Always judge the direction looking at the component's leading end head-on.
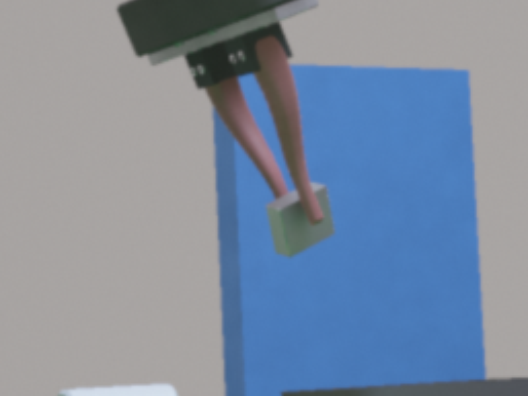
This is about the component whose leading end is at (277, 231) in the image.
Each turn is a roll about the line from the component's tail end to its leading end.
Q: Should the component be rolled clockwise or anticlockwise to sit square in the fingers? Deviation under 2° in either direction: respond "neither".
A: Anticlockwise
